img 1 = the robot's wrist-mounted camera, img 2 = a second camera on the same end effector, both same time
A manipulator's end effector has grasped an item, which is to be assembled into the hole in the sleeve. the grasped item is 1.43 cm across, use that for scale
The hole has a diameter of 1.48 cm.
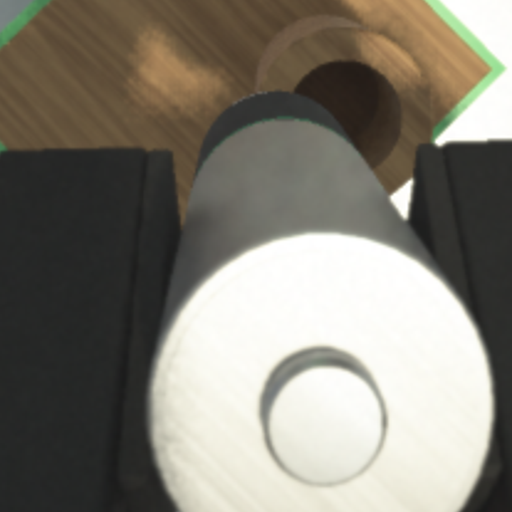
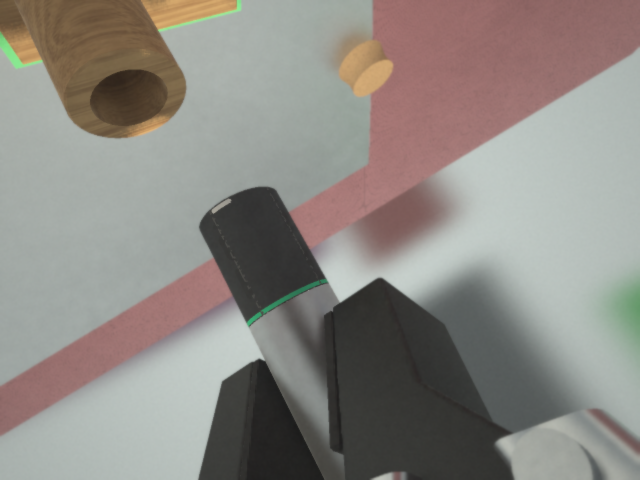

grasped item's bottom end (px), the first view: [275, 168]
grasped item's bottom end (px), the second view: [238, 210]
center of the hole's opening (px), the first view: [344, 118]
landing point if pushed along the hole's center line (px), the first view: [271, 116]
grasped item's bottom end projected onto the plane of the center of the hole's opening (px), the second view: [157, 65]
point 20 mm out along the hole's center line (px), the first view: [360, 145]
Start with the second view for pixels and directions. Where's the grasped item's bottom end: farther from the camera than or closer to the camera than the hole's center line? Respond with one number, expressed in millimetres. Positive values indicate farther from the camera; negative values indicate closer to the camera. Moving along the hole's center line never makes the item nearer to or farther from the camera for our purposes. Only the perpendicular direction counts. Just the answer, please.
-5
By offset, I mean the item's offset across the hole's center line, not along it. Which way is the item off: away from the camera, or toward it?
toward
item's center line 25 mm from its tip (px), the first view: [289, 242]
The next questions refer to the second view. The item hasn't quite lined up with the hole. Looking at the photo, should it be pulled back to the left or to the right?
It should be pulled back to the left.
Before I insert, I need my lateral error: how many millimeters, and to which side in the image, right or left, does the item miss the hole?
7 mm, right
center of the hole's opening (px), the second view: [130, 99]
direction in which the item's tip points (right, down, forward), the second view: [-0.49, -0.84, 0.22]
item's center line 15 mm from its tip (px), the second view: [280, 287]
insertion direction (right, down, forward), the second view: [-0.51, -0.83, 0.23]
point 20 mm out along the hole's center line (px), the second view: [173, 179]
